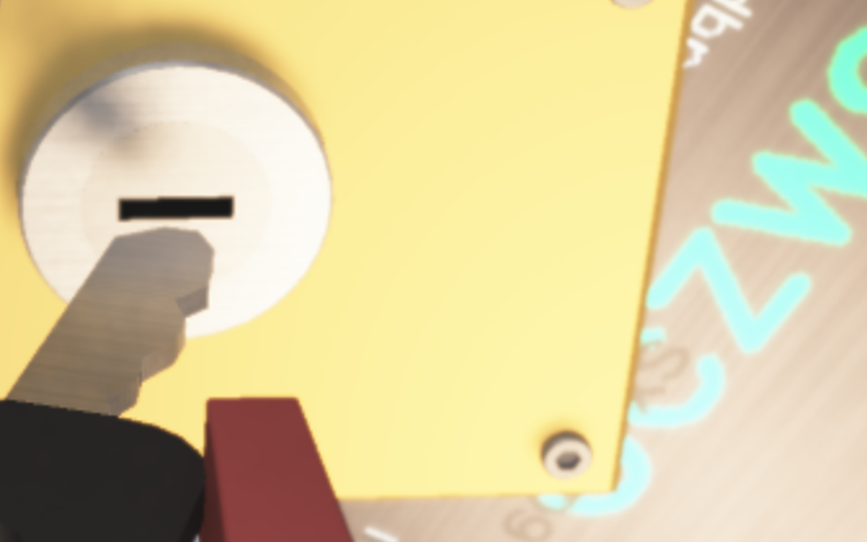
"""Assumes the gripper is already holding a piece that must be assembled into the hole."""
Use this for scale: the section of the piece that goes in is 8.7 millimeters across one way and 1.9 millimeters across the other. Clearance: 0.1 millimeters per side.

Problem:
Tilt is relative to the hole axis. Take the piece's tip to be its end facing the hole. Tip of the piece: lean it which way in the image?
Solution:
Left
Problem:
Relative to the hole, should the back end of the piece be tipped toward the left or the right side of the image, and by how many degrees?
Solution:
Toward the right side, 16 degrees
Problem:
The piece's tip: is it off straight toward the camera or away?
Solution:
Away, by 9°.
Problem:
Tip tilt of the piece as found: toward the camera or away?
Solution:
As found, the tip is tilted 9° away from the camera.
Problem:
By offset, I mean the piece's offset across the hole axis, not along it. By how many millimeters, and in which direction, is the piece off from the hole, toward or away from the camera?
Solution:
0.6 mm toward the camera
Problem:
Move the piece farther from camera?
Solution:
Yes
